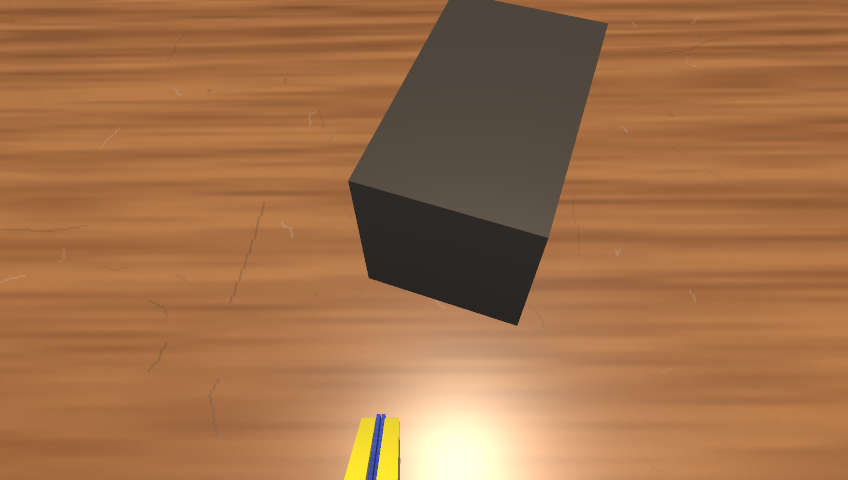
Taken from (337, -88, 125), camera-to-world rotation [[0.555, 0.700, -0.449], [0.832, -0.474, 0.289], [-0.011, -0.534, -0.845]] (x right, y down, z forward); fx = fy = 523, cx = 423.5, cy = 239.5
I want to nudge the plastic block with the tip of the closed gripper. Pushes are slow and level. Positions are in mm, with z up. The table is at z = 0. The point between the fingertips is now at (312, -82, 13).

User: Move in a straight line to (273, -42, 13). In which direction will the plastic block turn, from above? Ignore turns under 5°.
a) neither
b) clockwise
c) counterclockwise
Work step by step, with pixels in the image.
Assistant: The push goes from (382, 432) to (438, 217).
In the image, it goes mostly up.
The center of mass is at (484, 155). Projected to the push's height, it's at (481, 175).
The push's line passes left of the center of mass.
Pushing up, left of the center of mass, turns it clockwise.
Answer: b
